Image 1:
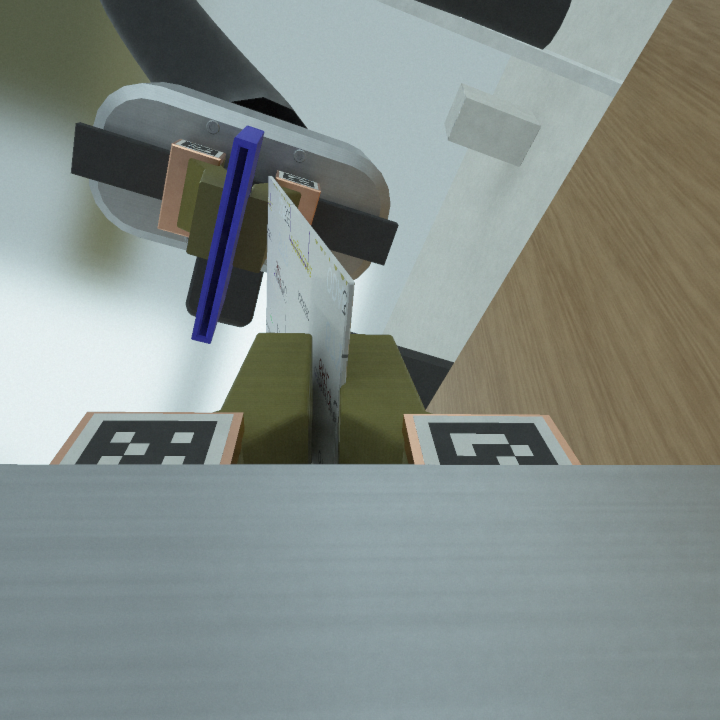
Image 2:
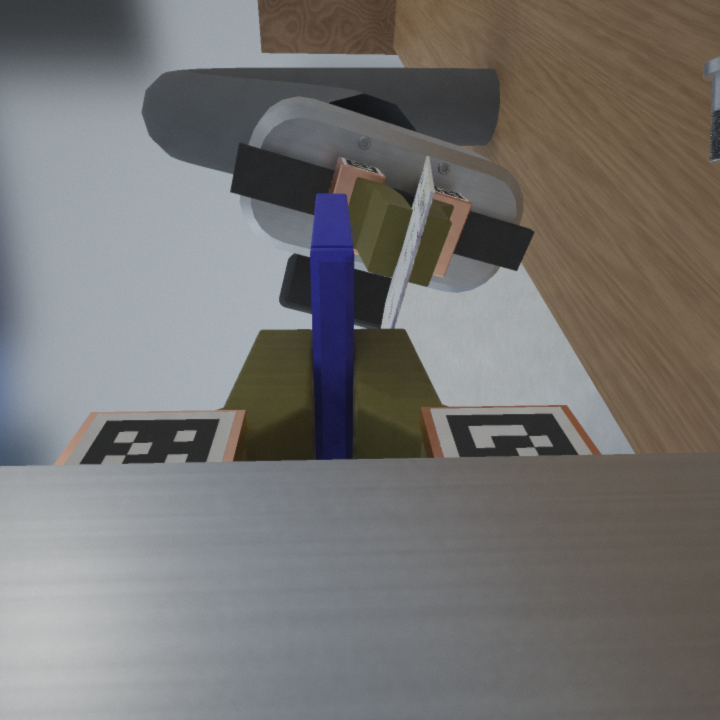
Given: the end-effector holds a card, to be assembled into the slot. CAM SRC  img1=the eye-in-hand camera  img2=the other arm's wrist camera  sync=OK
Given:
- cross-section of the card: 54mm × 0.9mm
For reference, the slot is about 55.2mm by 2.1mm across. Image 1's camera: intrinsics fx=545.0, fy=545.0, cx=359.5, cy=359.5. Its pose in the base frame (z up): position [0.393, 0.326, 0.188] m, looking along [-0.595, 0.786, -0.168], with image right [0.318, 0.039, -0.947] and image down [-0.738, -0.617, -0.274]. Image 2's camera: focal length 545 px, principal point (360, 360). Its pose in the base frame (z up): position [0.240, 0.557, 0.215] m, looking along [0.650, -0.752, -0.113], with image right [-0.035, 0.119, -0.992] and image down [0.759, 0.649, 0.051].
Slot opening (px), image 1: (221, 249)
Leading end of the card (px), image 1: (268, 275)
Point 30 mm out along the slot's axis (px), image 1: (205, 286)
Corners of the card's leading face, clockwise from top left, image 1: (268, 181), (271, 181), (268, 357), (265, 357)
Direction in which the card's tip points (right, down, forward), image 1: [-0.26, -0.45, 0.86]
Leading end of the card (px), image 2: (396, 314)
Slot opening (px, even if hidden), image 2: (333, 331)
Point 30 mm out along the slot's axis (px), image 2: (332, 284)
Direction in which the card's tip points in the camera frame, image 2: [-0.10, 0.42, -0.90]
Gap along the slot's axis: 2 mm
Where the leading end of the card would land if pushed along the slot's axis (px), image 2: (397, 318)
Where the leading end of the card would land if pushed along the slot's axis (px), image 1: (268, 273)
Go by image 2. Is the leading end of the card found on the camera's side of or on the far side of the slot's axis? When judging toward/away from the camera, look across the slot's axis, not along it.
Camera's side
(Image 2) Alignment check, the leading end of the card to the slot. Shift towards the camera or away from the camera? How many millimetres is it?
1 mm away
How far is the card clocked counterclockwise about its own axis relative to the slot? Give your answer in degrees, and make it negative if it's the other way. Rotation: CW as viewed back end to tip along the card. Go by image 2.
13
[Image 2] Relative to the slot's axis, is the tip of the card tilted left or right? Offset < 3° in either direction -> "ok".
Left
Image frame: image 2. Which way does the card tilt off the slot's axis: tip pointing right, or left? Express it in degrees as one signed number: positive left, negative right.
8
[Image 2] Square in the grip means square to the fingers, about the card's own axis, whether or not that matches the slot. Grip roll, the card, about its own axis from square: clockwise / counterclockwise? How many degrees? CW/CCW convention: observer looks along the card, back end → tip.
3° clockwise
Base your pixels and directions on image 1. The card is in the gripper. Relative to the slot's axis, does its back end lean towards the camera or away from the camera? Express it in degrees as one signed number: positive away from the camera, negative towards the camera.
-3
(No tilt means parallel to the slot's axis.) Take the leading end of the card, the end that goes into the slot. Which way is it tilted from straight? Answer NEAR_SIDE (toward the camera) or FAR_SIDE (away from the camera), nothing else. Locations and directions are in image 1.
FAR_SIDE
